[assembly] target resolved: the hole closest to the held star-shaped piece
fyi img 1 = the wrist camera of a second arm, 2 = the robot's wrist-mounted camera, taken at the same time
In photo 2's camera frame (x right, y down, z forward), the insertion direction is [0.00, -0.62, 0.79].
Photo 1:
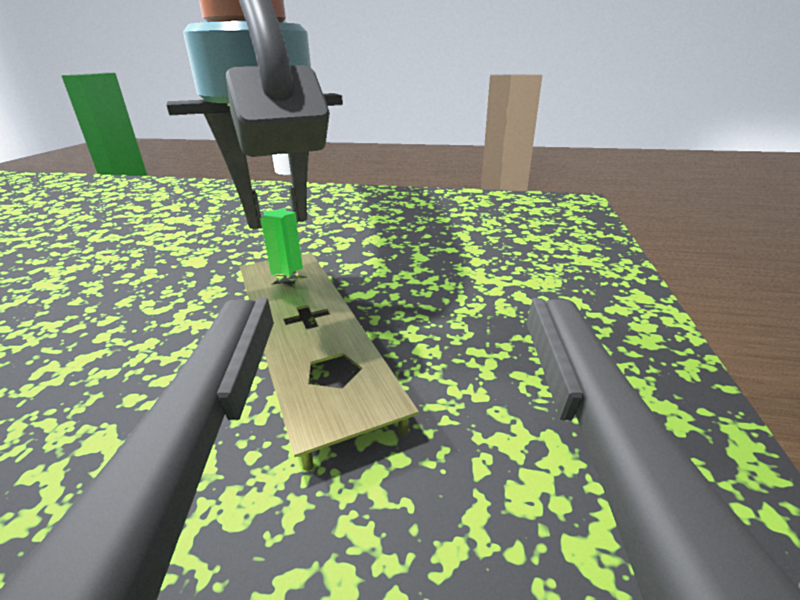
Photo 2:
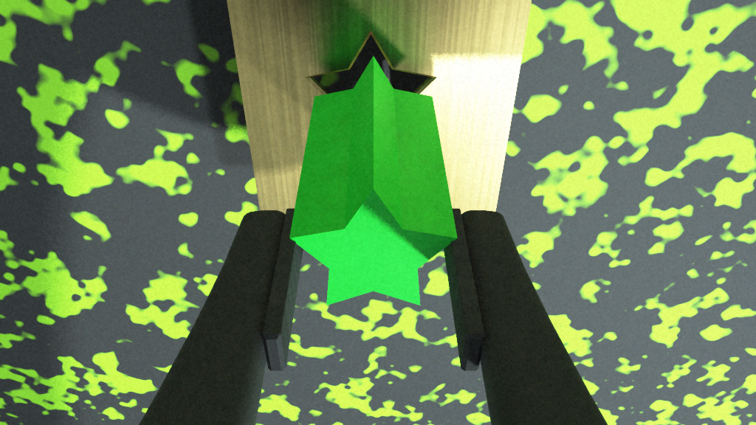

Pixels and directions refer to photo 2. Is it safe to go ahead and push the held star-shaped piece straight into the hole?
Yes. It's lined up and straight, so guide it straight in.
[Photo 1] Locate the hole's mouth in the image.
(288,278)
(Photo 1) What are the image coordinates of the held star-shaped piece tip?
(286,269)
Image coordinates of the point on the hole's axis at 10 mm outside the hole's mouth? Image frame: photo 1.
(286,266)
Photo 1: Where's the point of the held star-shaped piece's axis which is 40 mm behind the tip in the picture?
(277,217)
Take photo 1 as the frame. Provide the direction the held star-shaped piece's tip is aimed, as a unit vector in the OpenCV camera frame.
[0.01, 0.86, 0.50]
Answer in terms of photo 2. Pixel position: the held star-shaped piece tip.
(373,113)
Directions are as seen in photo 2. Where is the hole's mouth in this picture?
(371,96)
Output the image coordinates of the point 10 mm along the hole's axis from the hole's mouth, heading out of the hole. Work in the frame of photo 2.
(371,120)
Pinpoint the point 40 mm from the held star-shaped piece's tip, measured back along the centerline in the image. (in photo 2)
(373,245)
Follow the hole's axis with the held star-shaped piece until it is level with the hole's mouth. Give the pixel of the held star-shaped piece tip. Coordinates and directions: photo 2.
(373,97)
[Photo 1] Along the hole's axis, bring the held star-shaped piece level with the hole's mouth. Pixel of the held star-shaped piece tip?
(287,278)
